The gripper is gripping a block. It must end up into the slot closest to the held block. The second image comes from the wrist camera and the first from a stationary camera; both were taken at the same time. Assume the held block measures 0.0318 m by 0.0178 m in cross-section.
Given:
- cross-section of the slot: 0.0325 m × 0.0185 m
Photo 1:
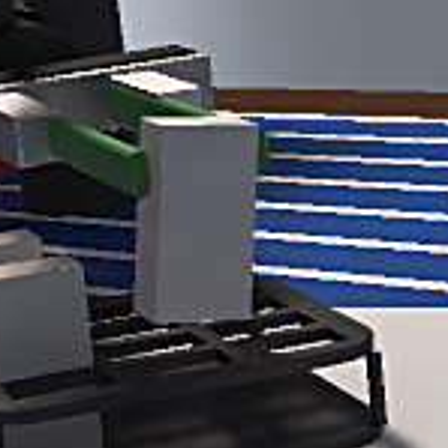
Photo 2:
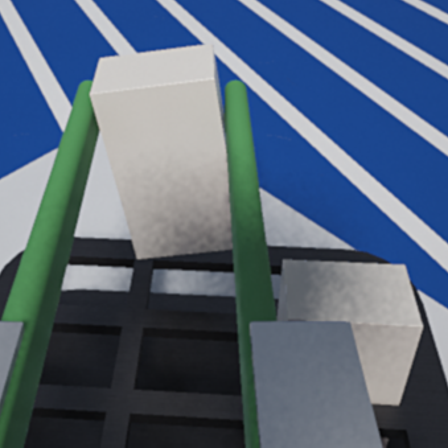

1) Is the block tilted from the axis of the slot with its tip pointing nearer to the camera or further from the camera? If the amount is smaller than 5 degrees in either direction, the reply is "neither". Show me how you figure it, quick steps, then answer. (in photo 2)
If it were straight, the block would be seen about 42° from end-on
It's seen about 44° from end-on
Its top leans 44 - 42 = 2° further from the camera, so its tip points nearer to the camera
Answer: neither

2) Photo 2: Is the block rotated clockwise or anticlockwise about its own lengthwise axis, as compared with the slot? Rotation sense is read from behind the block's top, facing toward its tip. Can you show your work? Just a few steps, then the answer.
Across its tip, its midline runs from [140, 236] to [239, 226]
Matched to the slot, that would run from [140, 234] to [239, 228]
So it's rolled about 3° anticlockwise
Answer: anticlockwise

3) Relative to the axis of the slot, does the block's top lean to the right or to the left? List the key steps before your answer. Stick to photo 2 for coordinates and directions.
Tip at [189, 231]
50 mm back along its center line: [161, 102]
If it were straight, that would be at [187, 102]
The difference has a component of 26.7 px to the left
At about 3.67 px/mm, that's 26.7 / 3.67 = 7.3 mm
Its top leans asin(7.3 / 50) = 8° that way, so its tip points to the right
Answer: left

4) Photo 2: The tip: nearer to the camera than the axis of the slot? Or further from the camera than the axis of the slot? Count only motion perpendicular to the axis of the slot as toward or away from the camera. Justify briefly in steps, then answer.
Photo 2: tip at [189, 231], slot at [200, 285]
Photo 1: tip at [191, 315], slot at [177, 363]
Let g be the gap along the axis, d the offset away from photo 2's camera, and s the offset to the right in photo 2
s ≈ -3.3 mm
In photo 2 it looks 15.9 mm out along the axis: 0.61 g + 0.79 d + 0.01 s = 15.9
In photo 1 it looks 14.3 mm out along the axis: 0.96 g - 0.26 d - 0.1 s = 14.3
Solving: g = 16.6 mm, d = 7.4 mm
Answer: further
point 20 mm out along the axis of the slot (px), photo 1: [171, 301]
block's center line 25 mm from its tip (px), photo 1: [194, 236]
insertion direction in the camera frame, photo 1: [0.11, 0.99, 0.11]
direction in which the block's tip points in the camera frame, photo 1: [-0.03, 1.00, 0.07]
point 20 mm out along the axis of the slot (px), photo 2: [200, 242]
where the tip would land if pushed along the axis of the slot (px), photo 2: [190, 266]
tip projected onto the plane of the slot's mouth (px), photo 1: [197, 366]
